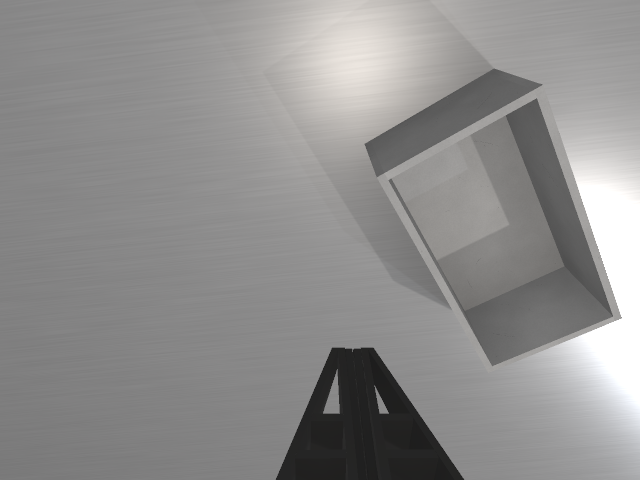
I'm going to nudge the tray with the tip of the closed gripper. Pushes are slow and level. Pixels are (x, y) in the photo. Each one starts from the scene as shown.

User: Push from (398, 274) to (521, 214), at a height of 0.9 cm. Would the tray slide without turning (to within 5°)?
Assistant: No.

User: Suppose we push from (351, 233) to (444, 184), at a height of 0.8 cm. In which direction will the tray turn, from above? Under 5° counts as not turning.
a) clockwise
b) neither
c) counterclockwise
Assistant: a

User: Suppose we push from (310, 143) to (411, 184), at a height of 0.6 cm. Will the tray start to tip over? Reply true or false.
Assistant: false
